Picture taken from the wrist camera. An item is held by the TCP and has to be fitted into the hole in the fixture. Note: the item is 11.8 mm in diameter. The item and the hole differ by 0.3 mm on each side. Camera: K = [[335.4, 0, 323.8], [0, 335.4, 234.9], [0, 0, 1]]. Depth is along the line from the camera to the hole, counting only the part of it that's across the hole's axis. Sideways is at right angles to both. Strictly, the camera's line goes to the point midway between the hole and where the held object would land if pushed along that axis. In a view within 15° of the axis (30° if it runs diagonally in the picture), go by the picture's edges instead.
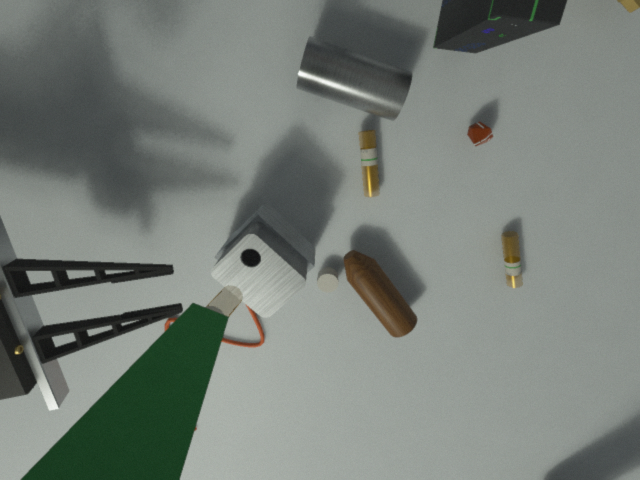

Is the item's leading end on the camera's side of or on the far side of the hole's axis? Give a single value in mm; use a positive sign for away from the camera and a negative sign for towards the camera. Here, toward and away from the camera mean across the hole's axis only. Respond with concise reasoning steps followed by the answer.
Tip at (232, 294), hole at (250, 258)
Gap along the axis ≈ 40.1 mm
Pushed straight in, it lands at (248, 261)
Its miss has a component of 4.3 px away from the camera
Scale that way ≈ 1.39 px/mm
Offset = 4.3 / 1.39 = 3.1 mm
Final answer: 3.1

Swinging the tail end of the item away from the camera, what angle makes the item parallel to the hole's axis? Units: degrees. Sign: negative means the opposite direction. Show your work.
Tip at (232, 294)
10 mm back along its center line: (224, 303)
If it were straight, that would be at (227, 305)
The difference has a component of 0.1 px towards the camera
At about 1.68 px/mm, that's 0.1 / 1.68 = 0.1 mm
Its tail end leans asin(0.1 / 10) = 1° that way, so its tip points away from the camera
Final answer: 1

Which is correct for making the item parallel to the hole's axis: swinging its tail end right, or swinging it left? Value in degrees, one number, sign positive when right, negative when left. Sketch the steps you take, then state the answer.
Tip at (232, 294)
10 mm back along its center line: (224, 303)
If it were straight, that would be at (227, 305)
The difference has a component of 3.2 px left
At about 2.01 px/mm, that's 3.2 / 2.01 = 1.6 mm
Its tail end leans asin(1.6 / 10) = 9° that way, so its tip points right
Final answer: 9
